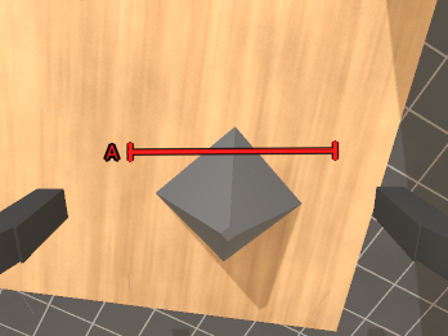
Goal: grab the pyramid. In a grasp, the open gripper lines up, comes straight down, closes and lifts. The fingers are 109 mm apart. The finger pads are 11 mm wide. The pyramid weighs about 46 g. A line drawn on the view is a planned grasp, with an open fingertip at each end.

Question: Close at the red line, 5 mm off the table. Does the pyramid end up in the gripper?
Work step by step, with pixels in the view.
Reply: Open fingertips: (130, 152) and (335, 150)
Way in: clear.
The fingers overlap it by 14 mm from their tips.
They meet a corner or a slope.
That's too steep for friction to hold.
Answer: No
